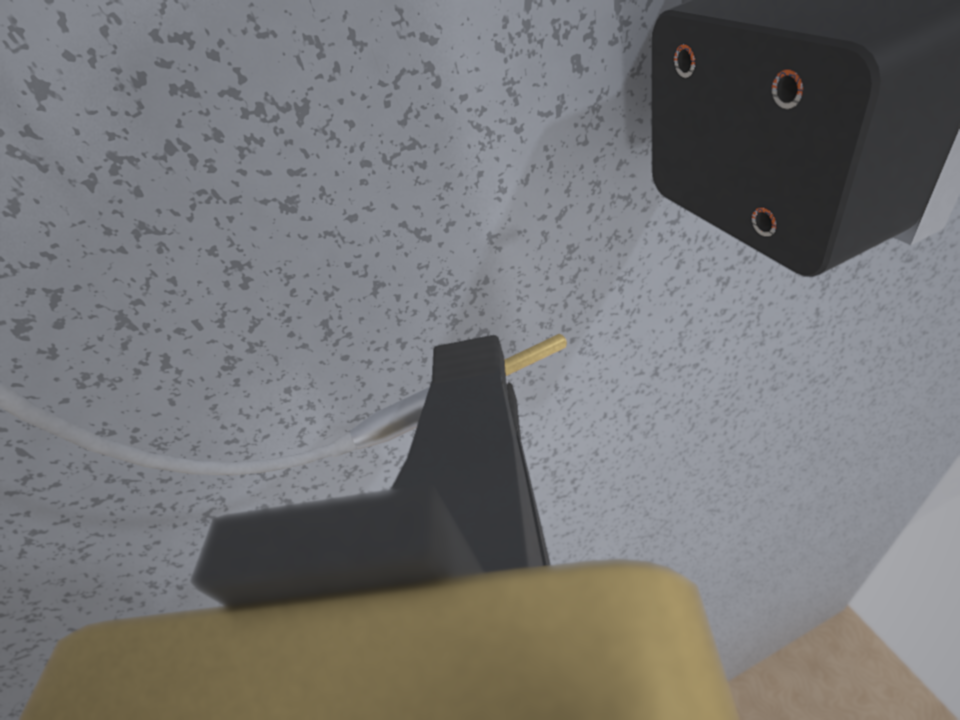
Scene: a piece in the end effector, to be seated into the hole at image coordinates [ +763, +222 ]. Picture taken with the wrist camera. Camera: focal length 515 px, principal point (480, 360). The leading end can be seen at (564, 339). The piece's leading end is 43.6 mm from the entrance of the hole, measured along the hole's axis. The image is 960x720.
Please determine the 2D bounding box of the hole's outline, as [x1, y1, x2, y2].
[755, 211, 772, 232]
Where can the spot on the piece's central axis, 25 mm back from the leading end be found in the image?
(475, 382)
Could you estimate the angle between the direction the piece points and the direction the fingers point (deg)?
68
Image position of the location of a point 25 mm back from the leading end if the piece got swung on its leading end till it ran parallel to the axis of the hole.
(475, 383)
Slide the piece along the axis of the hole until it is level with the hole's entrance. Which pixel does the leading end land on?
(708, 268)
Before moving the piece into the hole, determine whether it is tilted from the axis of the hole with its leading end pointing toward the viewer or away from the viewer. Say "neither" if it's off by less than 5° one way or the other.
neither
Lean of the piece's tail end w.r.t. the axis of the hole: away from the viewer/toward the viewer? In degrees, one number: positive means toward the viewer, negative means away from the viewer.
1
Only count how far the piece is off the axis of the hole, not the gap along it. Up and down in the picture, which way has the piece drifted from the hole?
Down
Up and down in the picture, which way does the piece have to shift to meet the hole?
Up
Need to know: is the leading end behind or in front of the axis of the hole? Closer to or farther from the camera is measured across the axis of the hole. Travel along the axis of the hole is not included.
Behind
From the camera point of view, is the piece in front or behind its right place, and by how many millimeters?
Behind, 25.3 mm
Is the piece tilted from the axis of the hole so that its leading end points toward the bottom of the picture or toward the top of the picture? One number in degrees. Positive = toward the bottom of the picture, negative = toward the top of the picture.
1
